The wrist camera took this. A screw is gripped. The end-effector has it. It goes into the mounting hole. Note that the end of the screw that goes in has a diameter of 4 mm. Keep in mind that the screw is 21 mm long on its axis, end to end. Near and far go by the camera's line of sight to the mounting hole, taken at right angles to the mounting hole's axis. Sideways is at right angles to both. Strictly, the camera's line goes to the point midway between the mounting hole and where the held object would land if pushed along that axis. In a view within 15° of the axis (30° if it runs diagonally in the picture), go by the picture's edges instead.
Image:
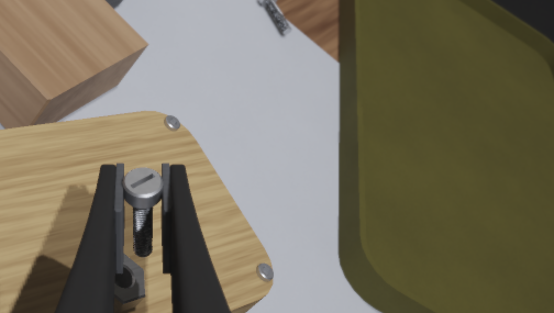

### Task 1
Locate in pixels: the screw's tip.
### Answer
(142, 250)

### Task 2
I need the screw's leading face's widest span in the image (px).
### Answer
20 px

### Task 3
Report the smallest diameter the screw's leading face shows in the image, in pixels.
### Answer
16 px

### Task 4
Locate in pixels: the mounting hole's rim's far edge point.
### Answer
(129, 269)

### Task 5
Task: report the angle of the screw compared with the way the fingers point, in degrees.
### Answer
74°

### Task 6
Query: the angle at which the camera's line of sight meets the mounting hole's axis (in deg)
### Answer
43°

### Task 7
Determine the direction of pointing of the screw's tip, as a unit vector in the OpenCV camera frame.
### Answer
[0.00, 0.77, 0.64]

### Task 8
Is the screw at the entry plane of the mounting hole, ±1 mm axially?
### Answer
no

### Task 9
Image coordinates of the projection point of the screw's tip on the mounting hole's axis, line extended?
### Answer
(146, 251)

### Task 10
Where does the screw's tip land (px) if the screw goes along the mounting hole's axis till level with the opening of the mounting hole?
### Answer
(119, 274)

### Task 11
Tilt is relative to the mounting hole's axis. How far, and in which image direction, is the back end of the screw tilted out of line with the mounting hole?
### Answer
25° to the left

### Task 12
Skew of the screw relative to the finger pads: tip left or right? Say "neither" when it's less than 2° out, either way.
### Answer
neither

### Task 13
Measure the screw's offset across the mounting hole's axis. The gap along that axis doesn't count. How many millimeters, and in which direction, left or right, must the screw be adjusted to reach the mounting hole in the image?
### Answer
1 mm, right
